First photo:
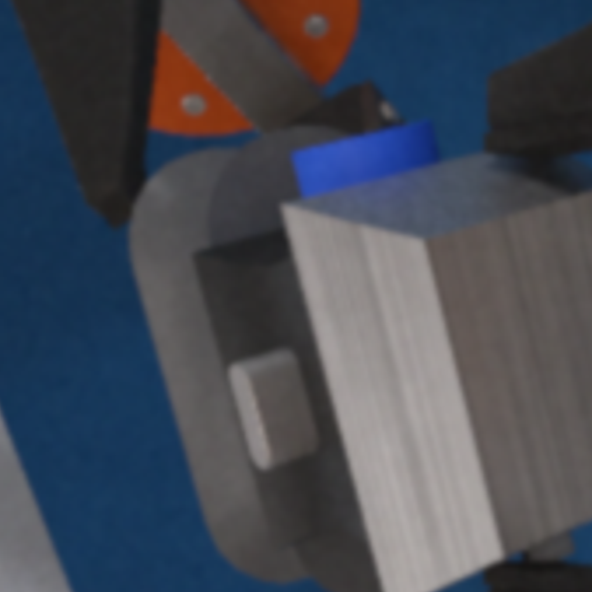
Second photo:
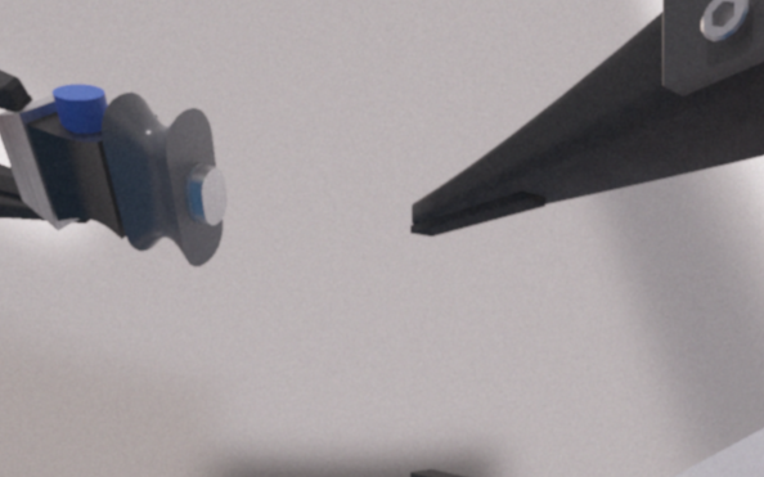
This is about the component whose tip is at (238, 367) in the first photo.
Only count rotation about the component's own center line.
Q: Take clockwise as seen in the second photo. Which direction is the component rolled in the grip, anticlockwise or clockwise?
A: clockwise
